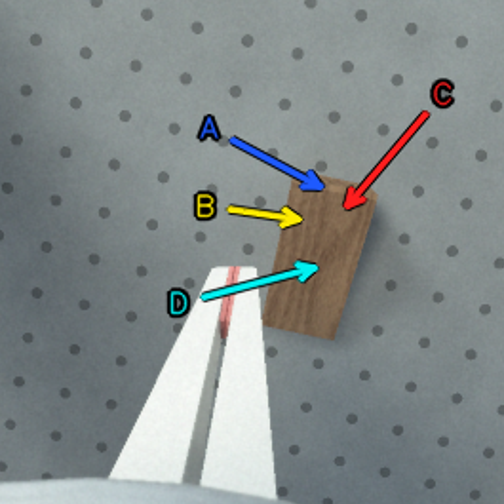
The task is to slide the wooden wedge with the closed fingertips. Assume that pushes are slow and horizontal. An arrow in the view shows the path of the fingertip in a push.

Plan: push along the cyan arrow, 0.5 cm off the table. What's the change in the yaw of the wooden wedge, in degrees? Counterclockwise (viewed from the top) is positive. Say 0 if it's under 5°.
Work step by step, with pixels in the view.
The push goes from (203, 297) to (314, 267).
In the view, it goes mostly right.
The center of mass is at (319, 239).
The push's line passes below the center of mass.
Pushing right, below the center of mass, turns it counterclockwise.
Answer: 34
